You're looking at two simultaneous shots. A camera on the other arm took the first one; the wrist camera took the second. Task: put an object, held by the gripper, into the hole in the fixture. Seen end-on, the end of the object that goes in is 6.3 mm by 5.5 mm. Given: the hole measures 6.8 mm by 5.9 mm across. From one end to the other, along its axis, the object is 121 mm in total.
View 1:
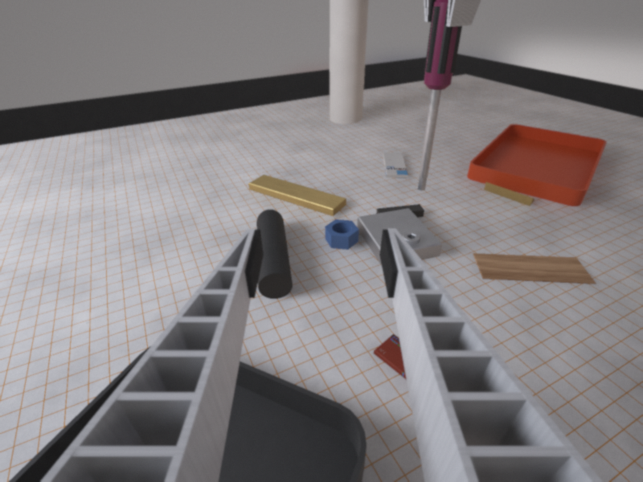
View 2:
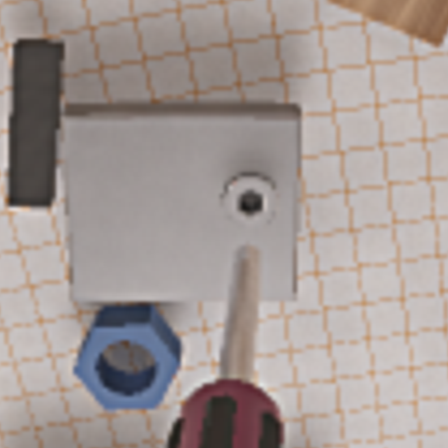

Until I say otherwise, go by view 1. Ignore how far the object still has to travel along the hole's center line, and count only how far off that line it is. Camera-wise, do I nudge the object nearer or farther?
nearer

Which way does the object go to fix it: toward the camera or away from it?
Toward the camera, 2.4 mm.
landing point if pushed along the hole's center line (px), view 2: (246, 192)

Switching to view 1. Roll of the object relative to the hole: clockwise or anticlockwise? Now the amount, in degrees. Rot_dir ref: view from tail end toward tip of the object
Can't tell exactly from this view: somewhere between 10 degrees clockwise and 31 degrees anticlockwise. I'd look again from closer, or from another side.

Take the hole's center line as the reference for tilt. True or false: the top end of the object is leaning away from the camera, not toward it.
True
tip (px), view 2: (248, 256)
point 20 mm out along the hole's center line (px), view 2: (251, 232)
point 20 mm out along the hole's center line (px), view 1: (414, 215)

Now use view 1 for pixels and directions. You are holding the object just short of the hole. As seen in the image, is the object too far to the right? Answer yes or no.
Yes
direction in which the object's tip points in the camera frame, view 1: [0.01, 0.84, 0.54]
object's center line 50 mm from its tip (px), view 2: (237, 358)
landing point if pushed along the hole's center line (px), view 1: (414, 234)
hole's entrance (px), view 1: (411, 236)
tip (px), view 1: (421, 189)
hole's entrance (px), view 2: (250, 203)

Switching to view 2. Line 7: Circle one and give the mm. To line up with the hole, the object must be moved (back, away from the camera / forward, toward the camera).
Back, away from the camera, 2.9 mm

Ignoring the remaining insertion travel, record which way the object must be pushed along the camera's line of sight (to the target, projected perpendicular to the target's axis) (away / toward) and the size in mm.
Away, 2.9 mm
